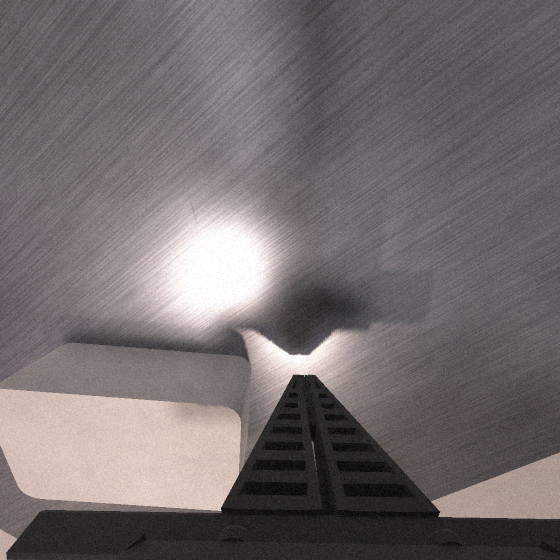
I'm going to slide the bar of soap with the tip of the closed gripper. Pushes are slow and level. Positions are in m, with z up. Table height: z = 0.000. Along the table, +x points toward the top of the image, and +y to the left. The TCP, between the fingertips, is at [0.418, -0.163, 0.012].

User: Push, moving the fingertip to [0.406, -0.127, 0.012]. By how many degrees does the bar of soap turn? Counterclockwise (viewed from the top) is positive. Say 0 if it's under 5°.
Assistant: 0

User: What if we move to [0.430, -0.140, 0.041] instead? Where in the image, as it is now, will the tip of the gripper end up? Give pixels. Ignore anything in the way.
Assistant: [229, 428]
